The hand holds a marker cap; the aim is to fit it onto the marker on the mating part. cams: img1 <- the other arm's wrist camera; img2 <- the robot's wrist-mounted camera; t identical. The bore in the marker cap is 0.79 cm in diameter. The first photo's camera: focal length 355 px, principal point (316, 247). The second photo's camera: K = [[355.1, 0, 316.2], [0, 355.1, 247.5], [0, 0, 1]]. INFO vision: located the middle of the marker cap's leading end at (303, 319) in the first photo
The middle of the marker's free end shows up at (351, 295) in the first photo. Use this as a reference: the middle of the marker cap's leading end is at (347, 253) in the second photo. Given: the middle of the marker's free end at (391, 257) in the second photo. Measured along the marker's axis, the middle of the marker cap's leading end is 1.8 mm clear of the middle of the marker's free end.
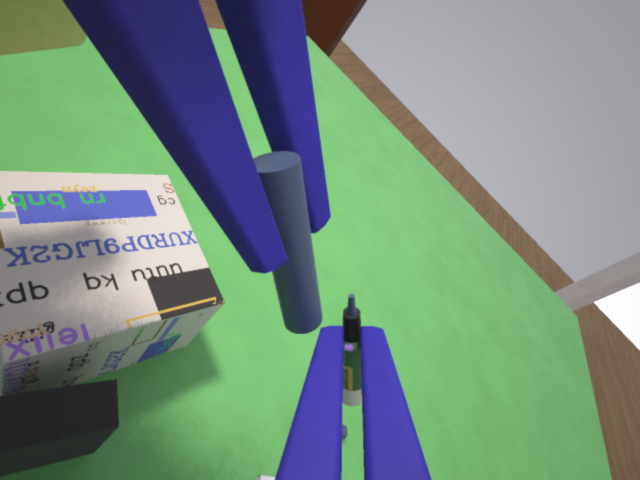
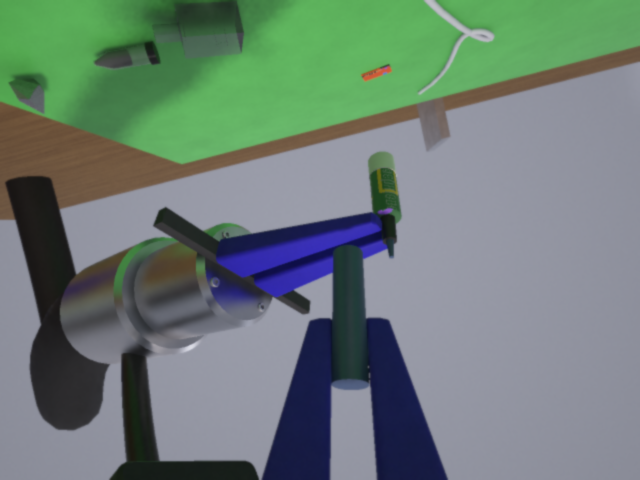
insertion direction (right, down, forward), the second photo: [0.02, -0.83, 0.56]
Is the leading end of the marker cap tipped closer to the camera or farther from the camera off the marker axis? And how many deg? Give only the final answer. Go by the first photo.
closer, 1.0°
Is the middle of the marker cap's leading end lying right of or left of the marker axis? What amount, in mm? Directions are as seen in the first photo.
left, 15 mm
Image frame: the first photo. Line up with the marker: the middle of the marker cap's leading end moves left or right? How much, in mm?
right, 15 mm
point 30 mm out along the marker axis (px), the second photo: (399, 329)
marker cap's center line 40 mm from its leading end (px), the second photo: (349, 355)
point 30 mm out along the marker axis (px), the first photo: (350, 215)
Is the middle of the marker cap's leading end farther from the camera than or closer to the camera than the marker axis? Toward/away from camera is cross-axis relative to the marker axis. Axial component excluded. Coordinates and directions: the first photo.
closer
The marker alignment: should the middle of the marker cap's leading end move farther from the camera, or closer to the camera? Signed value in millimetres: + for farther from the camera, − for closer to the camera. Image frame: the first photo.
+11
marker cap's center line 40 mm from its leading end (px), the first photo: (280, 198)
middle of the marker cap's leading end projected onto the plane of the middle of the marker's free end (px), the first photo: (303, 323)
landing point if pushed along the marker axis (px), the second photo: (347, 249)
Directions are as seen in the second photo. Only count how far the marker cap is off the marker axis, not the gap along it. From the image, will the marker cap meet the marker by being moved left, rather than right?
No
